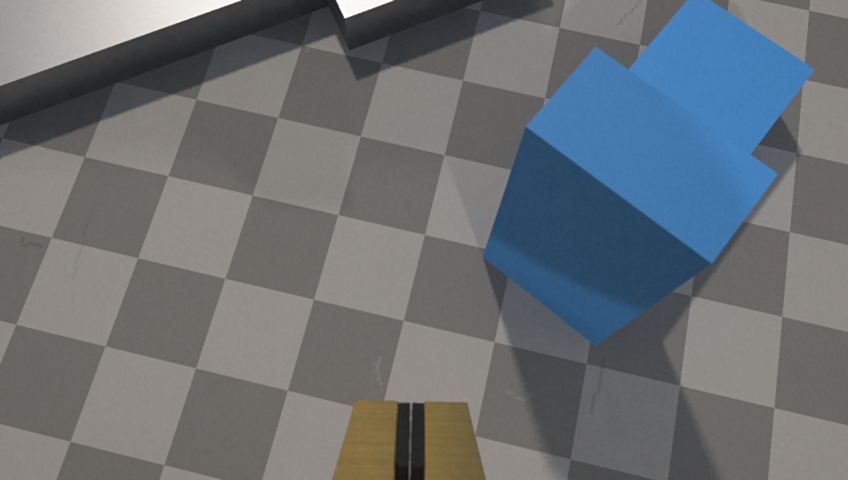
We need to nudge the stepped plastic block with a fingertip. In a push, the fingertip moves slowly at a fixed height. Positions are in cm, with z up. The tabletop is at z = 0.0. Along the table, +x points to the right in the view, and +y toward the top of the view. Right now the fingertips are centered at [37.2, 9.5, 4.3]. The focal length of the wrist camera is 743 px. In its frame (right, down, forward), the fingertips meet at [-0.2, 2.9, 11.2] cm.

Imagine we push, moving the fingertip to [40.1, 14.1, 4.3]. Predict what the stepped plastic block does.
It slides, and turns clockwise by about 10° (seen from above).
